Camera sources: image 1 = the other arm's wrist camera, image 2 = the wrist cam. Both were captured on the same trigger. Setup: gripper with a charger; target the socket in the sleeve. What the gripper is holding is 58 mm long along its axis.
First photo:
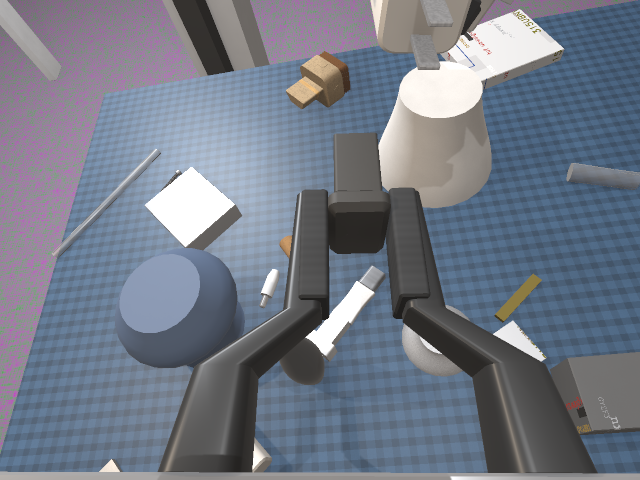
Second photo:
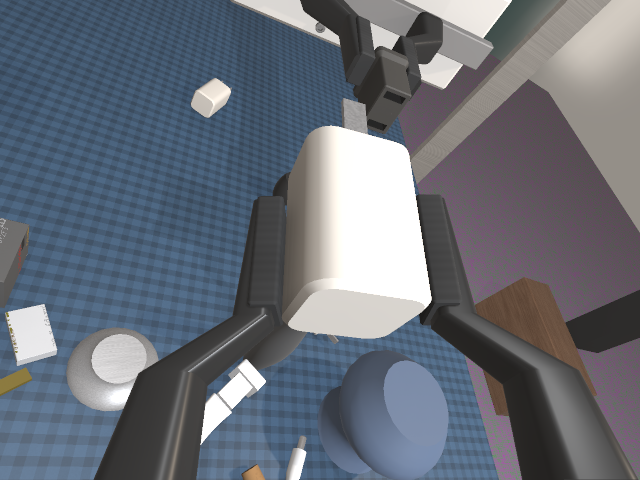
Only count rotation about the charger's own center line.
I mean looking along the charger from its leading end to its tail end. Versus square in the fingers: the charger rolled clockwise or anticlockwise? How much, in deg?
20° anticlockwise
